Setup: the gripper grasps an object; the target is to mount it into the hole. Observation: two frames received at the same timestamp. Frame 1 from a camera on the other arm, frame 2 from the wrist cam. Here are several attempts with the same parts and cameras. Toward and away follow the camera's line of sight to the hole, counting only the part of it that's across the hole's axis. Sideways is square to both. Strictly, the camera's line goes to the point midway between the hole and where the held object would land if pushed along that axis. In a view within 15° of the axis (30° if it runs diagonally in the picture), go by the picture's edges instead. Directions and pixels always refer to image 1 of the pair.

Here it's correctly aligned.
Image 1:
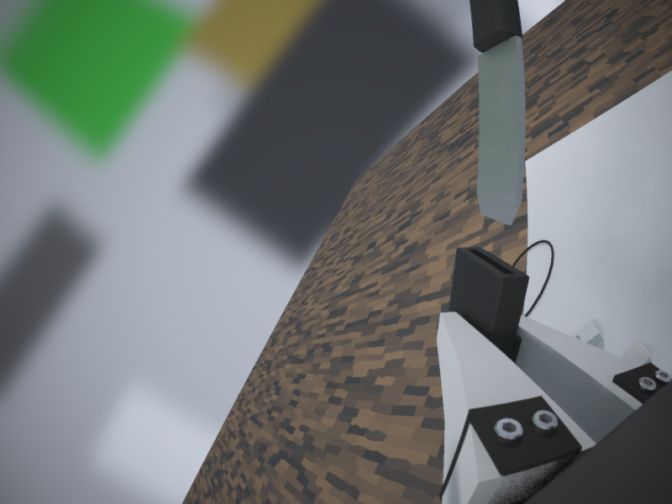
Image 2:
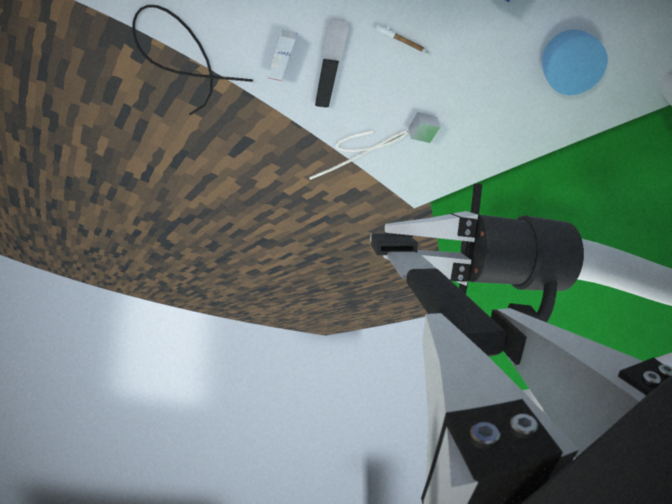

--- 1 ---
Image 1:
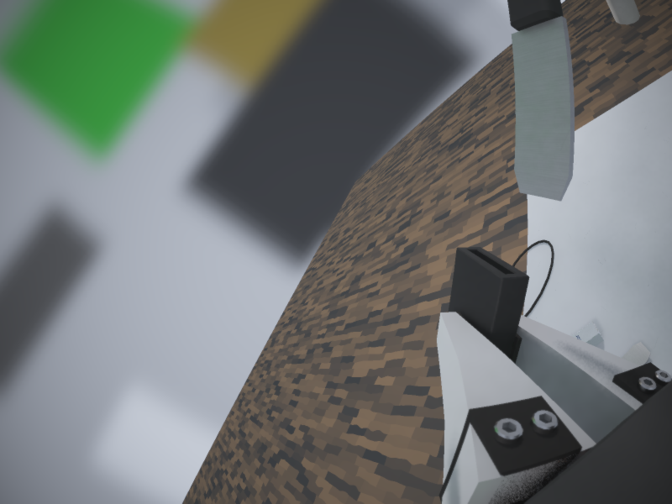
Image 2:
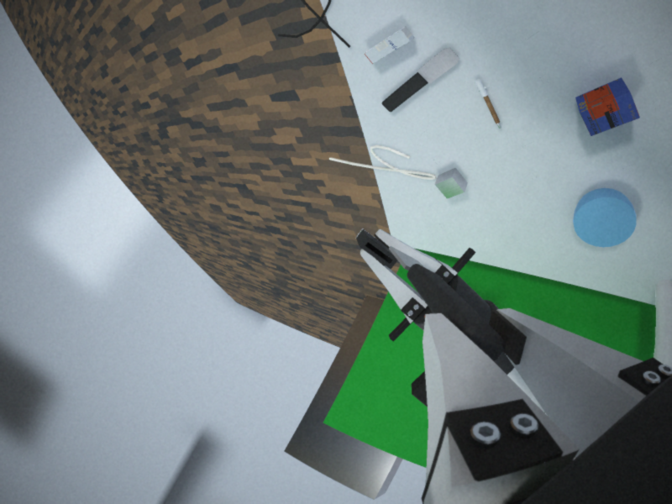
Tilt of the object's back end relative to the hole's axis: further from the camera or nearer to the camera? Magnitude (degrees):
0.0°
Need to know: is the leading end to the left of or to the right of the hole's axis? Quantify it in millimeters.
Right, 15 mm
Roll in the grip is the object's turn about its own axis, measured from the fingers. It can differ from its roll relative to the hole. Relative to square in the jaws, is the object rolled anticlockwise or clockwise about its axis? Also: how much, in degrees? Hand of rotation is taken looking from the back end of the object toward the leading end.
Clockwise, 28.0°
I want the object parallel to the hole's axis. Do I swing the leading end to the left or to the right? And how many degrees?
0.0°

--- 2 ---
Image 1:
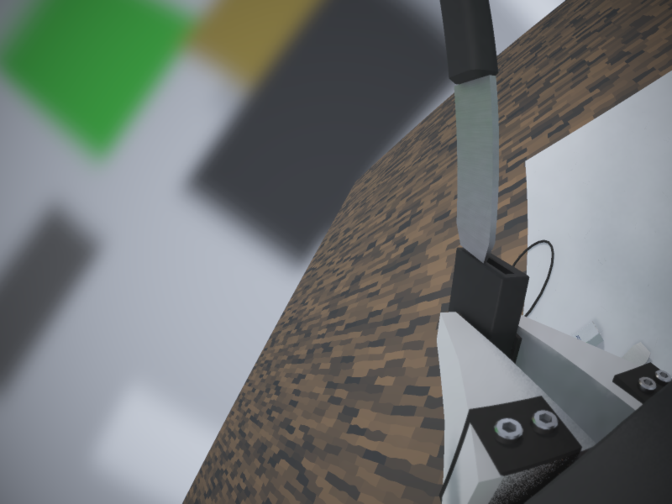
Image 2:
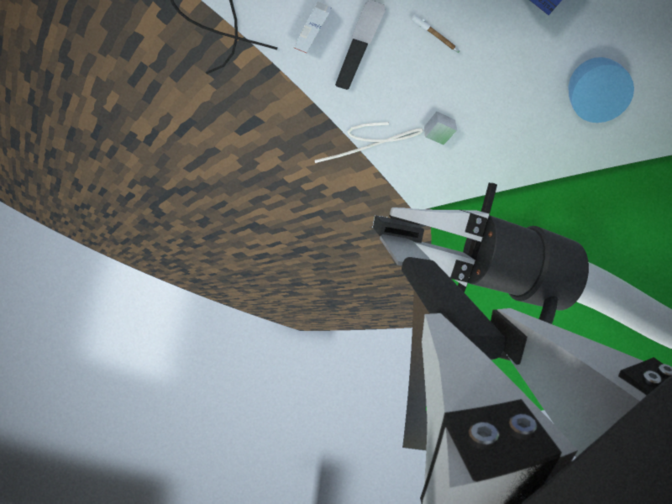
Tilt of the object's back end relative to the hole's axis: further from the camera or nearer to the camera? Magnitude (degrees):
Nearer, 5.7°
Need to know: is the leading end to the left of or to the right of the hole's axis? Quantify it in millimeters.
Left, 7 mm
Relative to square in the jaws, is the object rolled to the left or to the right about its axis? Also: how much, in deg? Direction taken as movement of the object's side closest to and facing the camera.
Left, 9.9°
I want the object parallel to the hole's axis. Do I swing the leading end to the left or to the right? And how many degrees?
Left, 2.3°

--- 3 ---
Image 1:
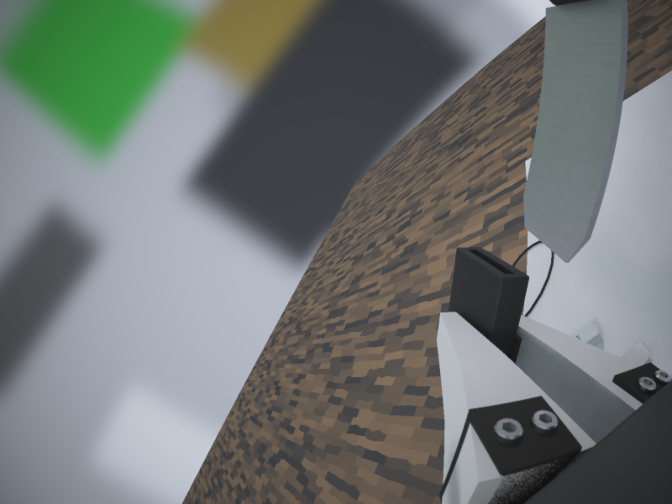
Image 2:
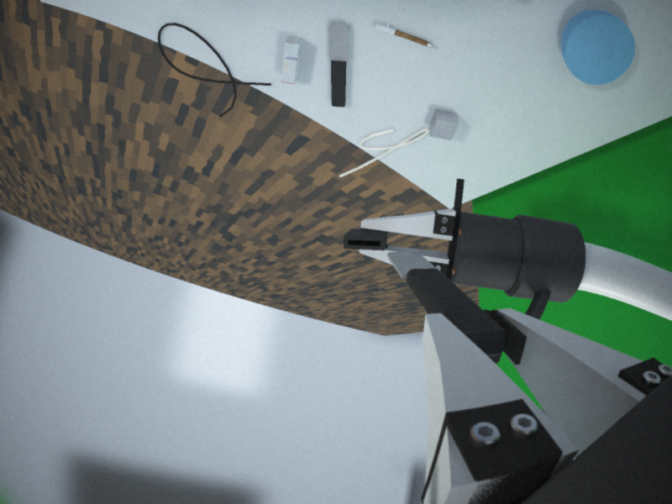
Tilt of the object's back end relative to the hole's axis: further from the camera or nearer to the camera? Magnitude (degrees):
Nearer, 10.3°
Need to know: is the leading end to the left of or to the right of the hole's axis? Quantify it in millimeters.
Right, 16 mm
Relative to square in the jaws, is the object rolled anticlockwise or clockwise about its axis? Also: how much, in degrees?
0.0°
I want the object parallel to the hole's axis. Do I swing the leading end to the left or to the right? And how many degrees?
Right, 7.9°

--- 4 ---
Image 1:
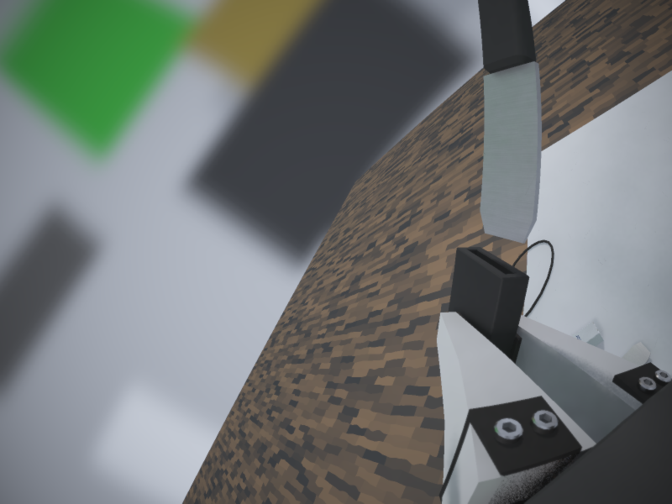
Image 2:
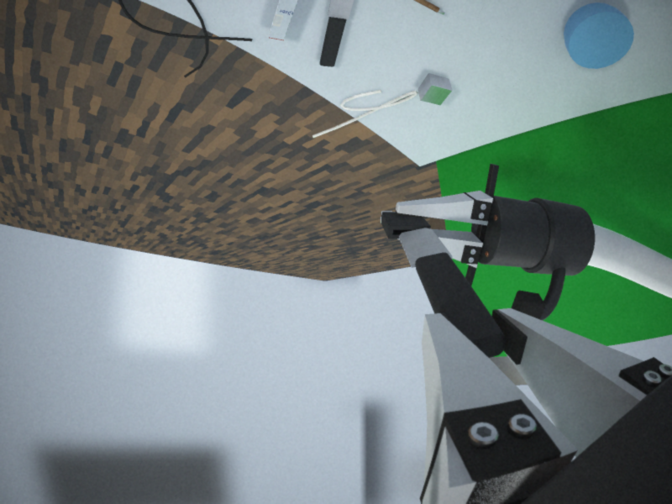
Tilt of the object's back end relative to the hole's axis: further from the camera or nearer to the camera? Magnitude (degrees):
Further, 4.5°
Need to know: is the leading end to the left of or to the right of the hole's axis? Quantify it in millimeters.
Right, 4 mm
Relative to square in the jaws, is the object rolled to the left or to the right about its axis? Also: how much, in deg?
Right, 13.4°
